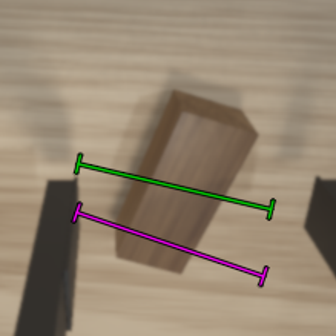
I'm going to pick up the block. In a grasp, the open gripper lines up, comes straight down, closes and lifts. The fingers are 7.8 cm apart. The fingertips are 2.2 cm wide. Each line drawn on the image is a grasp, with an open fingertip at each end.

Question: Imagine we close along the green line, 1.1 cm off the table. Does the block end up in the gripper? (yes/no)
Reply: yes
